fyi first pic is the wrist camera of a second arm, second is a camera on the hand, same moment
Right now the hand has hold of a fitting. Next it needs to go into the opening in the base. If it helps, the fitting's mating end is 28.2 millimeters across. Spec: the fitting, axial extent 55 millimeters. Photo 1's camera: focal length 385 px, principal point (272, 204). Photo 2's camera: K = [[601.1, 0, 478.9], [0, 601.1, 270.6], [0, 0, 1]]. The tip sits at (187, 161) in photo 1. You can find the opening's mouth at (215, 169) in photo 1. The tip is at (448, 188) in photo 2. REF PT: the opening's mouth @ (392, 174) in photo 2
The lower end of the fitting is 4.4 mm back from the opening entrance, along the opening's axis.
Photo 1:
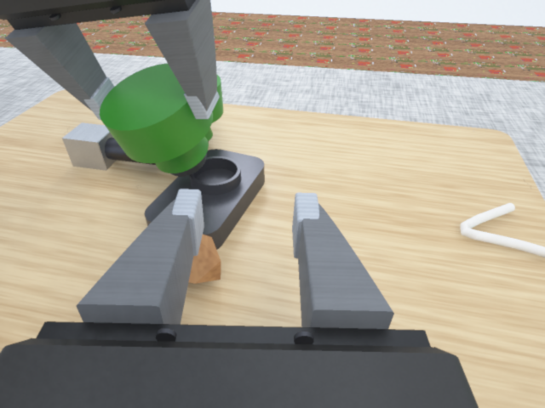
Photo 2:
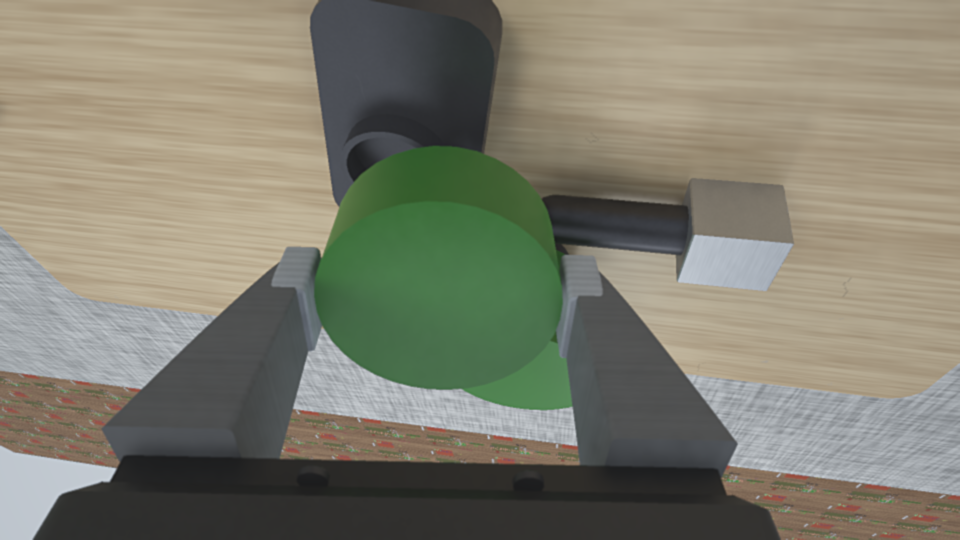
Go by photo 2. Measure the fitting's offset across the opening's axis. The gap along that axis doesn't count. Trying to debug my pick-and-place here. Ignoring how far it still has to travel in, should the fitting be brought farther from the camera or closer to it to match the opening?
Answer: Farther
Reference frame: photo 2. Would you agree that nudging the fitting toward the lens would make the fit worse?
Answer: Yes
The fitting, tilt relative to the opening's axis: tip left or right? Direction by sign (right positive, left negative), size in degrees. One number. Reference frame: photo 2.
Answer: -4
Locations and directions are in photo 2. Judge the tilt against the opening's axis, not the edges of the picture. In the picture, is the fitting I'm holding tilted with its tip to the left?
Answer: Yes
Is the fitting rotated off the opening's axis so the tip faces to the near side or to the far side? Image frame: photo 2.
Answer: Far side
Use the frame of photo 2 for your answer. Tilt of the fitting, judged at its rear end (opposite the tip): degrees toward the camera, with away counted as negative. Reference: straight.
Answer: 18°
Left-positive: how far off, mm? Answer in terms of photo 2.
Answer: -17.7 mm
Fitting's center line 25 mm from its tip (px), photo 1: (171, 134)
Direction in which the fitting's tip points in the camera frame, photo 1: [0.22, 0.59, 0.77]
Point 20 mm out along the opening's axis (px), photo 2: (376, 221)
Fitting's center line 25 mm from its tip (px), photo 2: (445, 234)
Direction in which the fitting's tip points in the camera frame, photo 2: [0.00, -0.61, 0.79]
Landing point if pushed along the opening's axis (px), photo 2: (451, 178)
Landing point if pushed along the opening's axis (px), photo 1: (188, 166)
